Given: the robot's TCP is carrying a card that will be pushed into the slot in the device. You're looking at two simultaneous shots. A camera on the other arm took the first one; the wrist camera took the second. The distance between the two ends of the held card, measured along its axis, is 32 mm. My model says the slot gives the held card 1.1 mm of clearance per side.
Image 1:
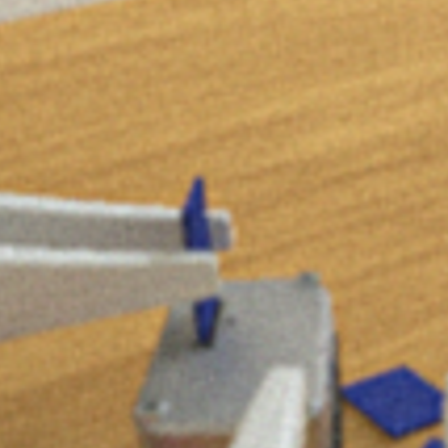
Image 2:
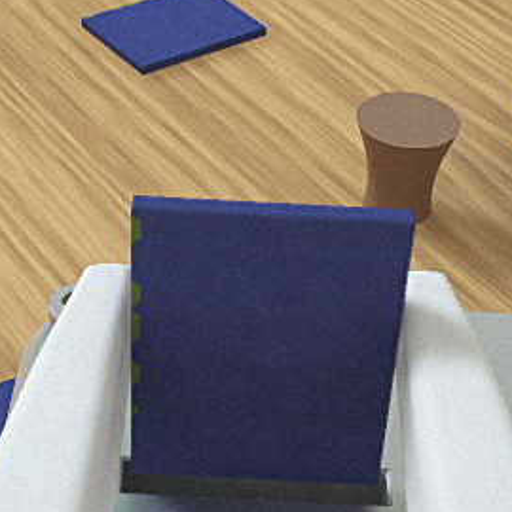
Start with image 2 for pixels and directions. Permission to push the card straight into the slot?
Yes. It's lined up and straight, so guide it straight in.
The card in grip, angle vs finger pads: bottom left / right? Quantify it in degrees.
2° left
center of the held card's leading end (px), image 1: (208, 318)
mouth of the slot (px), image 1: (208, 323)
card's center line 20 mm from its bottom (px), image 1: (198, 241)
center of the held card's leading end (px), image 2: (254, 472)
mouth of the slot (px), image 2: (254, 480)
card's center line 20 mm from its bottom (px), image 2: (265, 316)
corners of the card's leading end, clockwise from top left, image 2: (132, 458), (376, 470), (377, 487), (130, 474)
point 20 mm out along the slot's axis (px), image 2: (265, 325)
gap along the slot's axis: 1.1 mm
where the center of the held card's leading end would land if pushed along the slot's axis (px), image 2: (253, 480)
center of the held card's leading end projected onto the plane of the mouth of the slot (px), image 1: (208, 323)
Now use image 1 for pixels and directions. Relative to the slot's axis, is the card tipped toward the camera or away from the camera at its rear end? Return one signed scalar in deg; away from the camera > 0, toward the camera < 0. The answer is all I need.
0
